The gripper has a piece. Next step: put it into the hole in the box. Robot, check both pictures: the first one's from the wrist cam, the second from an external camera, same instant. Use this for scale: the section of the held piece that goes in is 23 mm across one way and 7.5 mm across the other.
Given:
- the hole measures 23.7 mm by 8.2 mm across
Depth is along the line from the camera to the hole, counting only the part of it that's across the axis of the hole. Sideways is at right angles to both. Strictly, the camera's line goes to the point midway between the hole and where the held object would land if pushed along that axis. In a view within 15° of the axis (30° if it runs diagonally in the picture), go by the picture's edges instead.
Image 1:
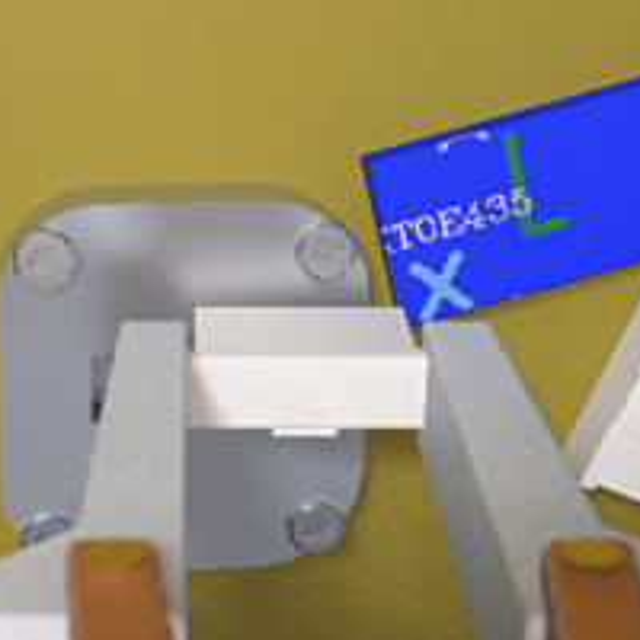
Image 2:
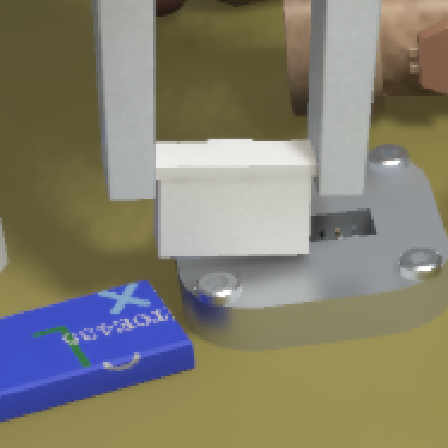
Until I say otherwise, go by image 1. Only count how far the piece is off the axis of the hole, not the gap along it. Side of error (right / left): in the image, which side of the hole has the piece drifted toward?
Right
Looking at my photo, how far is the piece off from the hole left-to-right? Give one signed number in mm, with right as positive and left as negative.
+12.6 mm
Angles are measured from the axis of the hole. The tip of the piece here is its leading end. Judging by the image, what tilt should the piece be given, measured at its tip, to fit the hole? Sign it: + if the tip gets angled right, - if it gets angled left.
-6°
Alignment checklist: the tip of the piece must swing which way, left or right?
left
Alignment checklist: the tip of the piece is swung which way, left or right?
right
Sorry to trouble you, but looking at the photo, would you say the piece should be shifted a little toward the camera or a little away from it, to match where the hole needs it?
away
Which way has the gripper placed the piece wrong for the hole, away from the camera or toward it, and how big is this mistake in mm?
Toward the camera, 1.8 mm.
